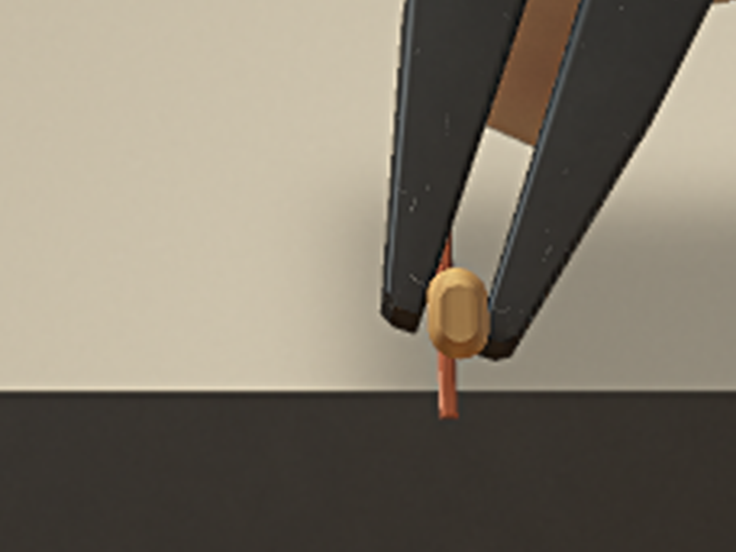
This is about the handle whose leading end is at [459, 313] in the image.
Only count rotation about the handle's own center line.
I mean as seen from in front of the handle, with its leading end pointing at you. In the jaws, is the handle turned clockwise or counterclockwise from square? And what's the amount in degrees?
19° counterclockwise
